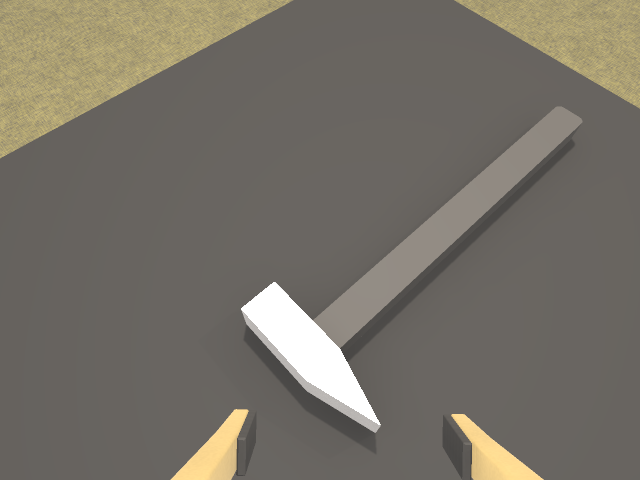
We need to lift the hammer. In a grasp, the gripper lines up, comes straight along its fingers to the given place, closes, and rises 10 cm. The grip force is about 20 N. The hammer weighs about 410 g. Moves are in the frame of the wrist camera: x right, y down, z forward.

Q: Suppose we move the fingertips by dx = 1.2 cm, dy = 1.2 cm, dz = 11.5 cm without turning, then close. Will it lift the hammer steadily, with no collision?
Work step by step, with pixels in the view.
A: Open fingertips: [305, 366] and [409, 368]
Their height above the table: 1.2 cm
Way in: a finger hits the hammer at [303, 377].
Answer: No
